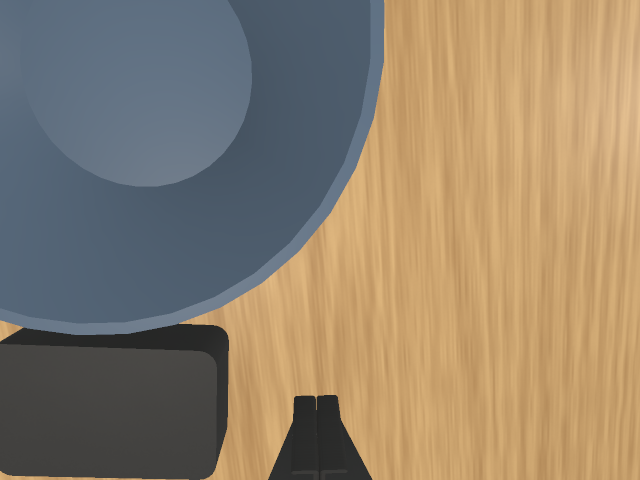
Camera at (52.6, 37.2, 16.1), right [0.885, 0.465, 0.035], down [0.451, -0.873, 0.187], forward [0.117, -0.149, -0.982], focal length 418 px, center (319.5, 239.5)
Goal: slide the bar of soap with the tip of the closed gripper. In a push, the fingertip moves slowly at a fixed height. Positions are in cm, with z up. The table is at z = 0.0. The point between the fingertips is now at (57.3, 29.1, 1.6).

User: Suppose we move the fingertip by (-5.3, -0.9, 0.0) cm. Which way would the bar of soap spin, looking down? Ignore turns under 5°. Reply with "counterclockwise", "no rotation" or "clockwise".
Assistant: counterclockwise

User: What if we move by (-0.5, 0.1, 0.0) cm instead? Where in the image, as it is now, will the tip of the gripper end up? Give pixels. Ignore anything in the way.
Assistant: (304, 401)

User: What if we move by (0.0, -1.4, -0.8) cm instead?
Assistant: (299, 425)

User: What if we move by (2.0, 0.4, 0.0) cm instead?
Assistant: (365, 420)
